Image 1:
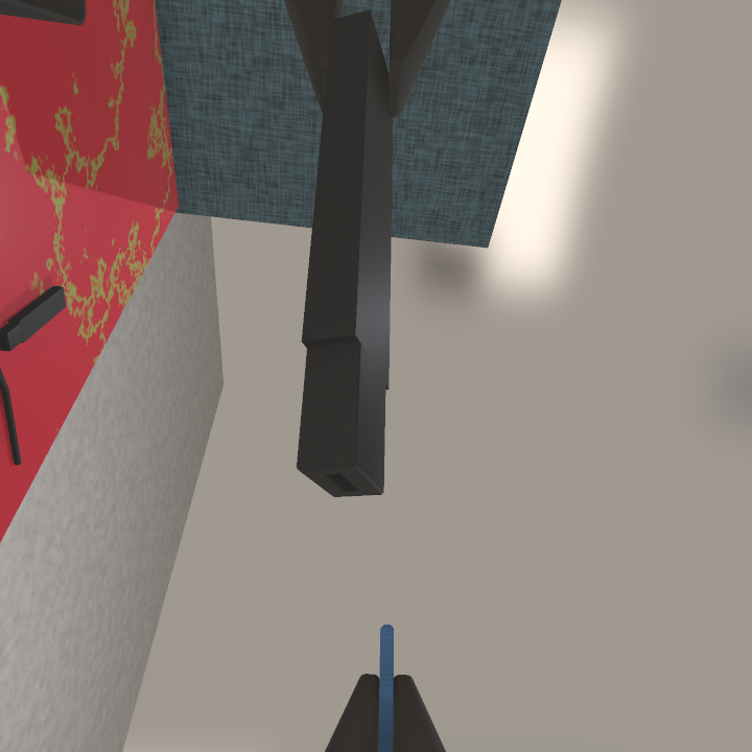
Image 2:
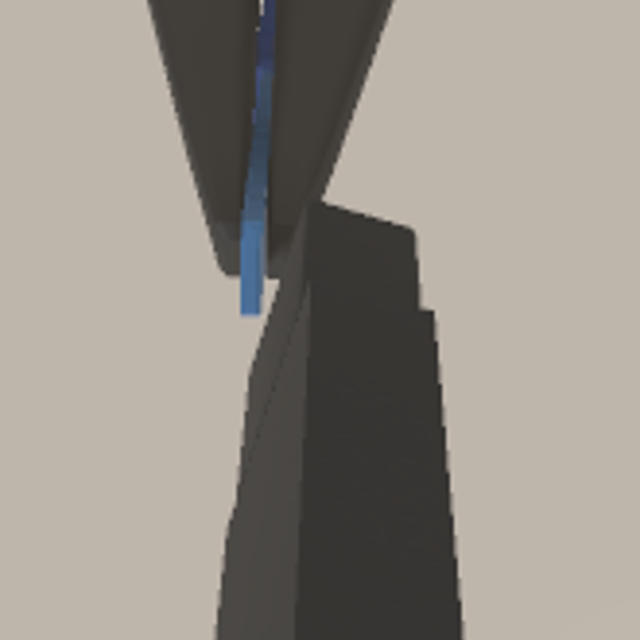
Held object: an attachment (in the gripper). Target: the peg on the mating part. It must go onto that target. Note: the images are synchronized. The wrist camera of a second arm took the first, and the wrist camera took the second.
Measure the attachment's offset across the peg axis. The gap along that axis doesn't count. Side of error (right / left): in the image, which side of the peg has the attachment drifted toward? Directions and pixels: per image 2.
Right

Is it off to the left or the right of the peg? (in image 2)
right

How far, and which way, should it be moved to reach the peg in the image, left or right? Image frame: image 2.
6.2 mm left

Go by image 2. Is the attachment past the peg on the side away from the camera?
No

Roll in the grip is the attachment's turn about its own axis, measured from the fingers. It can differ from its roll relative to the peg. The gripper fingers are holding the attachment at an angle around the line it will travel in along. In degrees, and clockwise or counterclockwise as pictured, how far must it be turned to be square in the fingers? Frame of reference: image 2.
16 degrees, counterclockwise

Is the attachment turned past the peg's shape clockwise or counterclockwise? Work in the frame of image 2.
clockwise

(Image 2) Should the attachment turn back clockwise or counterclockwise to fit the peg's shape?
counterclockwise
